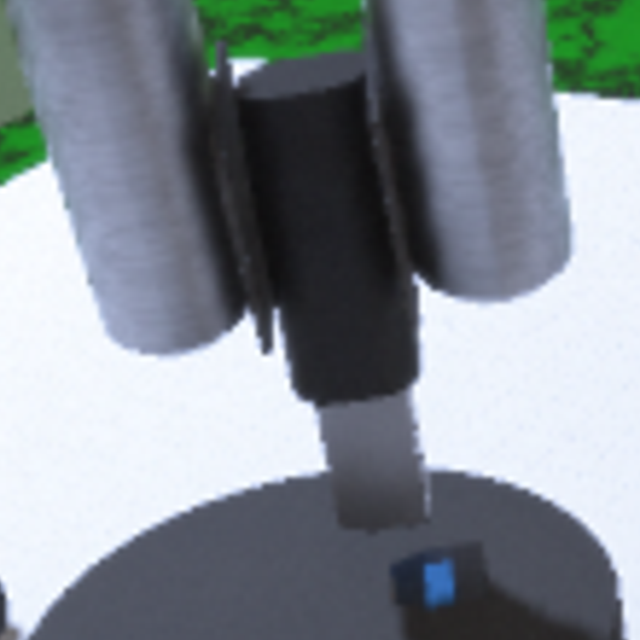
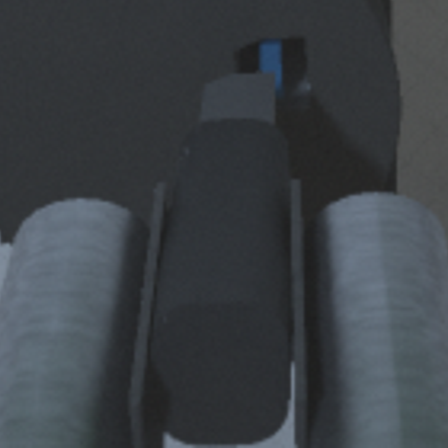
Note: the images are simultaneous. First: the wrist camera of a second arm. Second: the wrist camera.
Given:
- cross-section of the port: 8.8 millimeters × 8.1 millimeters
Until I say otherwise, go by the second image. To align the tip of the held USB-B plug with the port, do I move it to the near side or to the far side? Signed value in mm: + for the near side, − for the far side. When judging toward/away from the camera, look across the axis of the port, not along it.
-0.2

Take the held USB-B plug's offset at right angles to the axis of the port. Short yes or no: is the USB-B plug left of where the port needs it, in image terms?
Yes

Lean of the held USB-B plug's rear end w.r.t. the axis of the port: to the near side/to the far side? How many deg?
near side, 4 deg

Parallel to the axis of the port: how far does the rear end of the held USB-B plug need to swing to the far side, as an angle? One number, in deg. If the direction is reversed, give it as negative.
4

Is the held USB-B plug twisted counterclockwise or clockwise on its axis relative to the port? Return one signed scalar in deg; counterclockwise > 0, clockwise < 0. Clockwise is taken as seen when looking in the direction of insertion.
-2

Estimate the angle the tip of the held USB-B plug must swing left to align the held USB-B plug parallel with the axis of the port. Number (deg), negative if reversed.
0
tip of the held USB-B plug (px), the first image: [385, 508]
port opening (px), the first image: [438, 576]
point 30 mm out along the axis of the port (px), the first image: [375, 246]
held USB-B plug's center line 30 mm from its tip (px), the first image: [316, 157]
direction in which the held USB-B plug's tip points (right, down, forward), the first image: [0.13, 0.86, 0.49]
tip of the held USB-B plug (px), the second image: [240, 108]
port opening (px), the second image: [271, 75]
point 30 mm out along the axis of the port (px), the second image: [269, 269]
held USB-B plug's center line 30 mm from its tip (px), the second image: [225, 308]
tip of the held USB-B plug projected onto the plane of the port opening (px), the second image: [242, 72]
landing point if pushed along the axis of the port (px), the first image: [400, 579]
